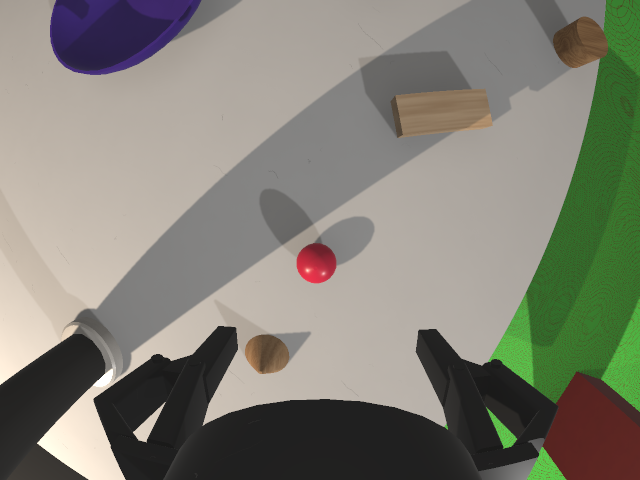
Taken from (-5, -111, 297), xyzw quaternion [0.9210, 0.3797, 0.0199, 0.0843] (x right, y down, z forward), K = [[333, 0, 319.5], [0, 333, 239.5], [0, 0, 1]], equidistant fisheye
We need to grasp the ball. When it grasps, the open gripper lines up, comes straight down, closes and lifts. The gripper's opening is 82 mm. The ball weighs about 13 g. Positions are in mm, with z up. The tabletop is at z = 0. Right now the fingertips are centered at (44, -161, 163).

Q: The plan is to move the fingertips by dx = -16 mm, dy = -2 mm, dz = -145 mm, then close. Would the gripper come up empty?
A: No

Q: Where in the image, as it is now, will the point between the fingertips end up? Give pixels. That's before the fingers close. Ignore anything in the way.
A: (313, 253)
